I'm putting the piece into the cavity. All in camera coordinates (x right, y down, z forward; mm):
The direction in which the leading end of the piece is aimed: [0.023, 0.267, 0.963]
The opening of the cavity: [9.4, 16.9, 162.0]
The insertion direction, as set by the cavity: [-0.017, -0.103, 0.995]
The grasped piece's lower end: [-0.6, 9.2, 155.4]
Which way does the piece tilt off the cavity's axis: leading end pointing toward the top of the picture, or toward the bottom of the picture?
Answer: down

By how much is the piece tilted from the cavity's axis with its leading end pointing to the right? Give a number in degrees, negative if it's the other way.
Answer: 2

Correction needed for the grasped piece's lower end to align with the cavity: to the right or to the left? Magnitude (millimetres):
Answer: 10.1 mm right

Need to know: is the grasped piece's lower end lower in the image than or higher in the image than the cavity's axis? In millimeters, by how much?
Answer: 8.4 mm higher
